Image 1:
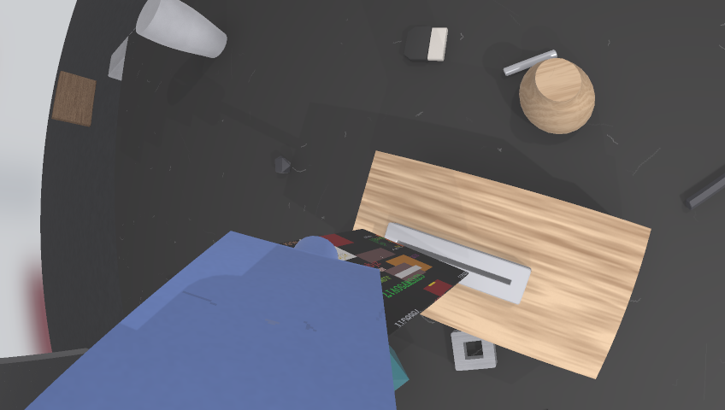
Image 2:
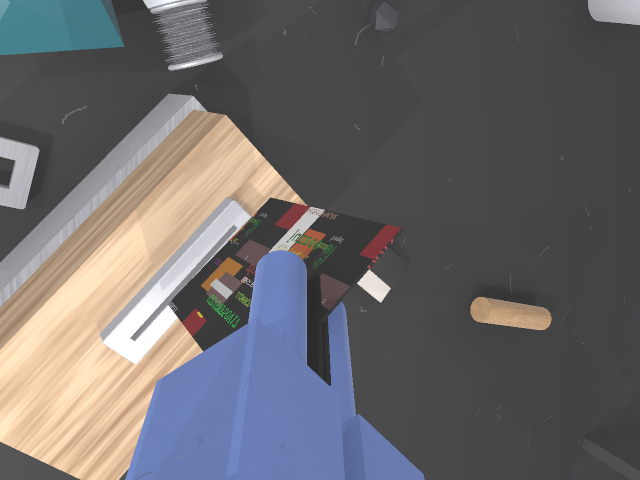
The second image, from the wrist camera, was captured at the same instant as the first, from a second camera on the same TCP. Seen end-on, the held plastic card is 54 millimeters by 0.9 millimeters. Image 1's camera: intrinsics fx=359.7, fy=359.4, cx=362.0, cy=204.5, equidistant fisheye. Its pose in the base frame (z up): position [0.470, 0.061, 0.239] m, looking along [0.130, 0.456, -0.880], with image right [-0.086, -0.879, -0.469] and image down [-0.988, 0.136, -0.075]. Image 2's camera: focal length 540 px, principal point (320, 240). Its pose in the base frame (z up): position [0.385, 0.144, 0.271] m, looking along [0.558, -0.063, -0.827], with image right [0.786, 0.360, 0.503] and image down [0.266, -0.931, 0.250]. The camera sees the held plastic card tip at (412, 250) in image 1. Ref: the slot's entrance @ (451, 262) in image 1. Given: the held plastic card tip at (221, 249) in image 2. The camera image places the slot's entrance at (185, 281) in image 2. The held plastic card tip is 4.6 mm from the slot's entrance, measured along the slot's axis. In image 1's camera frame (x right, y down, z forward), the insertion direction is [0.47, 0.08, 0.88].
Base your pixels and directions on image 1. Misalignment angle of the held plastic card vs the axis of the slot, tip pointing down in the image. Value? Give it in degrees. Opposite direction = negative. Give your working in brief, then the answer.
Tip at (412, 250)
30 mm back along its center line: (380, 262)
If it were straight, that would be at (384, 253)
The difference has a component of 7.7 px down in the image
At about 2.71 px/mm, that's 7.7 / 2.71 = 2.8 mm
Its rear end leans asin(2.8 / 30) = 5° that way, so its tip points up in the image
So: -5
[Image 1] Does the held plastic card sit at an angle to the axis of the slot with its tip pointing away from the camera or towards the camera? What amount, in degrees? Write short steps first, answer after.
Tip at (412, 250)
30 mm back along its center line: (380, 262)
If it were straight, that would be at (384, 253)
The difference has a component of 6.1 px away from the camera
At about 2.47 px/mm, that's 6.1 / 2.47 = 2.5 mm
Its rear end leans asin(2.5 / 30) = 5° that way, so its tip points towards the camera
So: Towards, 5°
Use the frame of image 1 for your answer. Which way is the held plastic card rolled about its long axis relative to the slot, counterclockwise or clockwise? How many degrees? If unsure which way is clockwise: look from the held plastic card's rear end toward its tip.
Clockwise, 2°
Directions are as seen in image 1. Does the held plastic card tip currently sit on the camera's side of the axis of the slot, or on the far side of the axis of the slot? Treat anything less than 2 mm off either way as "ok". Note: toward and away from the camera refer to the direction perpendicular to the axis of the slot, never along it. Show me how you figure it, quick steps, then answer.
Image 1: tip at (412, 250), slot at (451, 262)
Image 2: tip at (221, 249), slot at (185, 281)
Let g be the gap along the axis, d the offset away from image 1's camera, and s the offset downward in image 1
s ≈ -8.4 mm
In image 1 it looks 14.9 mm out along the axis: 0.25 g + 0.96 d + 0.1 s = 14.9
In image 2 it looks 0.0 mm out along the axis: 0.43 g - 0.53 d - 0.73 s = 0.0
Solving: g = 4.5 mm, d = 15.2 mm
So: Far side
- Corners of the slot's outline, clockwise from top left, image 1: (397, 240), (511, 280), (509, 284), (396, 244)
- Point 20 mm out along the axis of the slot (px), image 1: (439, 265)
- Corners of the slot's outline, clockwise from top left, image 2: (233, 225), (237, 228), (135, 341), (130, 337)
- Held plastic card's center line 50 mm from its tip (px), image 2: (270, 279)
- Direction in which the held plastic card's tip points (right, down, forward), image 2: [-0.44, -0.15, 0.88]
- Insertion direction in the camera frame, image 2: [-0.50, -0.25, 0.83]
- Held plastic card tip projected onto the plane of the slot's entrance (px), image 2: (216, 246)
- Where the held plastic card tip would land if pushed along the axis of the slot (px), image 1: (416, 250)
